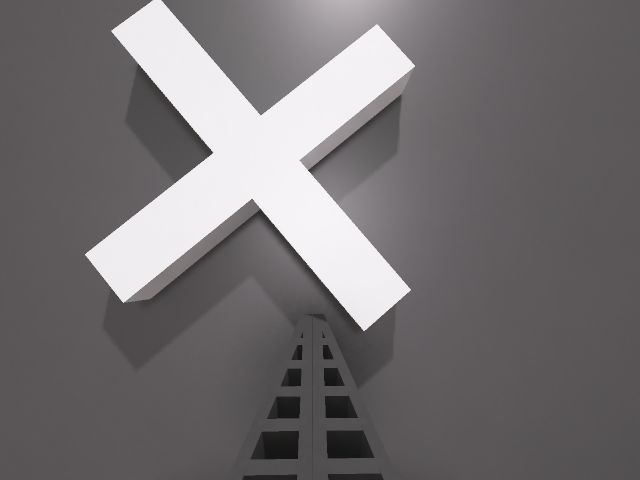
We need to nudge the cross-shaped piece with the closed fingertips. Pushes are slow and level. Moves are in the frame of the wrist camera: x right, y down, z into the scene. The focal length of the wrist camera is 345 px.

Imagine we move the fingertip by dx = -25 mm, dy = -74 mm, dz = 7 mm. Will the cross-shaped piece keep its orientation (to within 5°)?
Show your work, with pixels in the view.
The push goes from (312, 323) to (255, 149).
In the view, it goes mostly up.
The center of mass is at (260, 165). Projected to the push's height, it's at (262, 169).
The push's line passes through the center of mass.
Pushing up, through the center of mass, slides it with almost no turn.
Answer: Yes
